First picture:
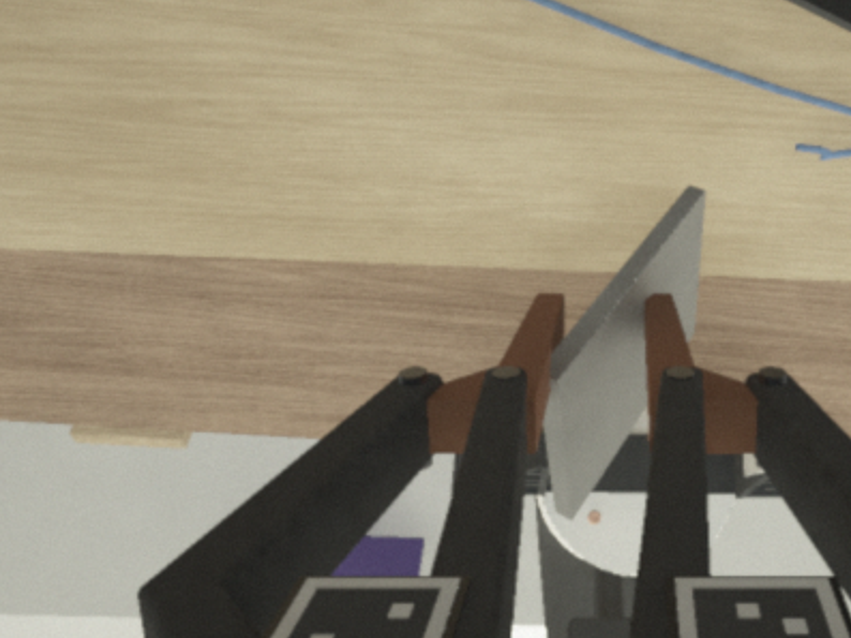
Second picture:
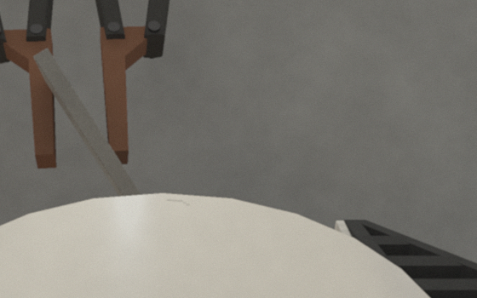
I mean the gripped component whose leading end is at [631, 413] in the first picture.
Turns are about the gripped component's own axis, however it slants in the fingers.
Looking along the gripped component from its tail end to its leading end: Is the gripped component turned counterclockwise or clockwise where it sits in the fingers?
clockwise
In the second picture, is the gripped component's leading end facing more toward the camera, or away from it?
toward
